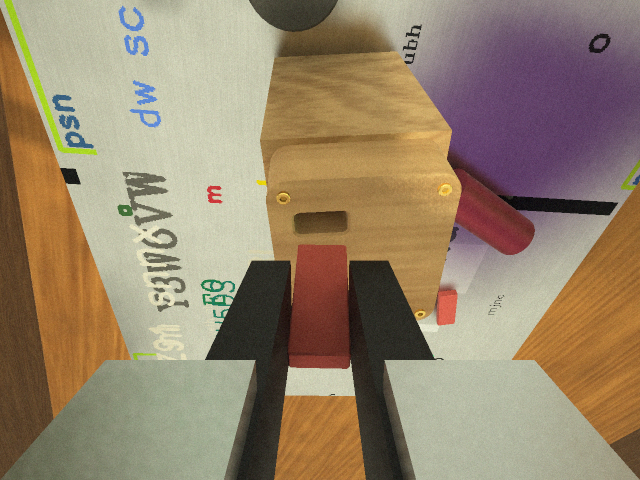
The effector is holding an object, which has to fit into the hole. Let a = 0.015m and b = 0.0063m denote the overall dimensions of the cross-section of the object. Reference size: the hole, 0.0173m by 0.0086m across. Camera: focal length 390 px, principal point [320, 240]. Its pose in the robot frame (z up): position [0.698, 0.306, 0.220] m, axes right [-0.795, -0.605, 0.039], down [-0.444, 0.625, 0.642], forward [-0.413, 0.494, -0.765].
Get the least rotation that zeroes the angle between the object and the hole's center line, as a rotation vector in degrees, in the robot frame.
[3, -2, 0]
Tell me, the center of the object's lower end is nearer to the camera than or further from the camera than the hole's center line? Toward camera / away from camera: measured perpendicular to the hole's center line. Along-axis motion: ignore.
further
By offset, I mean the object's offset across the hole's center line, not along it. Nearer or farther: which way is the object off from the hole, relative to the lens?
Farther
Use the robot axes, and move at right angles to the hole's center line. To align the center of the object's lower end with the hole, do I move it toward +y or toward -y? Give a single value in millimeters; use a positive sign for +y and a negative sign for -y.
-3.8
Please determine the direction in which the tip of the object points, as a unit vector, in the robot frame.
[-0.04, -0.05, -1.00]
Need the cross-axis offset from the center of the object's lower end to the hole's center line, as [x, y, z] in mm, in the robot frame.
[2.9, -3.8, 0.0]
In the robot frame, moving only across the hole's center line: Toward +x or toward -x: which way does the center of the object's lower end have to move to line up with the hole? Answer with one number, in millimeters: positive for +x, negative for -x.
2.9
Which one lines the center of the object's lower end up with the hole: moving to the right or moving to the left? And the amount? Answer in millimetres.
0.3 mm right
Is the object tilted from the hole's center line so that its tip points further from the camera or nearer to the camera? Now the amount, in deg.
1° nearer
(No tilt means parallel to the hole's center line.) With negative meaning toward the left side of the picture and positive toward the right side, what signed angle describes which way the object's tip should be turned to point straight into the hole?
-4°
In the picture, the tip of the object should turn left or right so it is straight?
left
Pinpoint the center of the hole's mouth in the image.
[321, 224]
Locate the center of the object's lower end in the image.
[322, 251]
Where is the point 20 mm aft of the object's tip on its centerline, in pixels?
[320, 300]
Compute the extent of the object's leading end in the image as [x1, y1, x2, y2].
[299, 244, 344, 257]
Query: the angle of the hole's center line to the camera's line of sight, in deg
38
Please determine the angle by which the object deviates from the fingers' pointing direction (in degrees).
23
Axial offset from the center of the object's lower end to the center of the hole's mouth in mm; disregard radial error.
7.8 mm
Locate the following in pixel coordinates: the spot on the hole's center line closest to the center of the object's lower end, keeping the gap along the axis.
[322, 239]
